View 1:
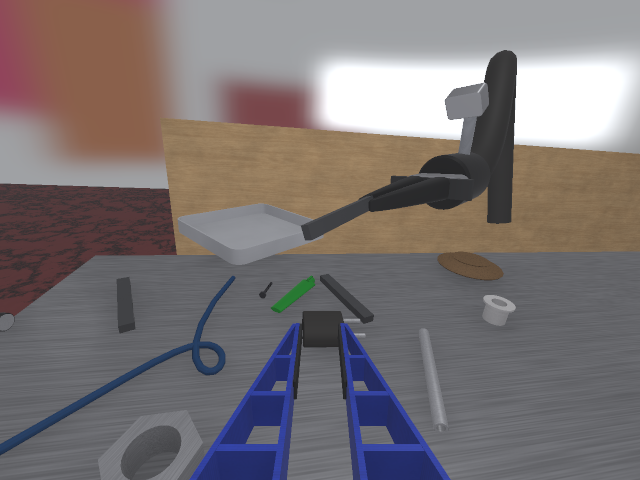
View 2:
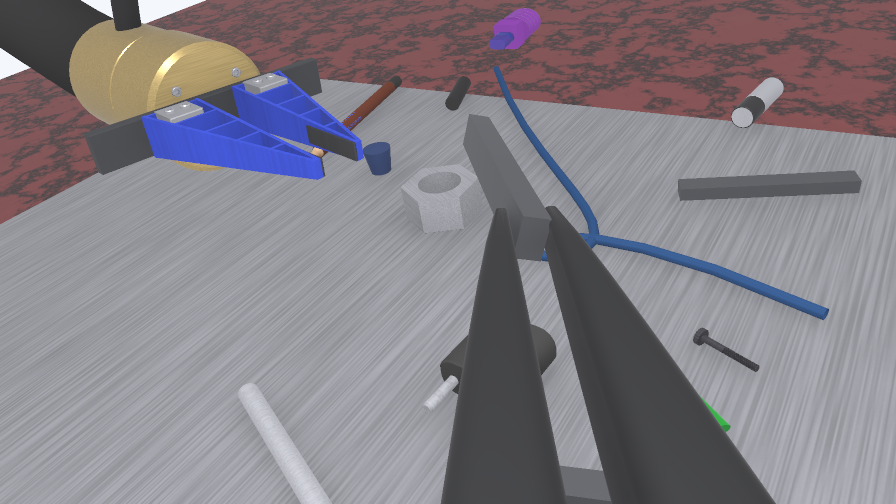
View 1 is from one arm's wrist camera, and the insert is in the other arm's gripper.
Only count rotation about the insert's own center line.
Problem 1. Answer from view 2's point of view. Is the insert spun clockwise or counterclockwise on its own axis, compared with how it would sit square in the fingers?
Clockwise
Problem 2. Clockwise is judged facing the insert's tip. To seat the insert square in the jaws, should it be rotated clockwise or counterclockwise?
Clockwise
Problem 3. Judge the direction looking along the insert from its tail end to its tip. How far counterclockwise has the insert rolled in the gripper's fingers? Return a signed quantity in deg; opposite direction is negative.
-13
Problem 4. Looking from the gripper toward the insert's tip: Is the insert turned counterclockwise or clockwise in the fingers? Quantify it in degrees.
Clockwise, 13 deg
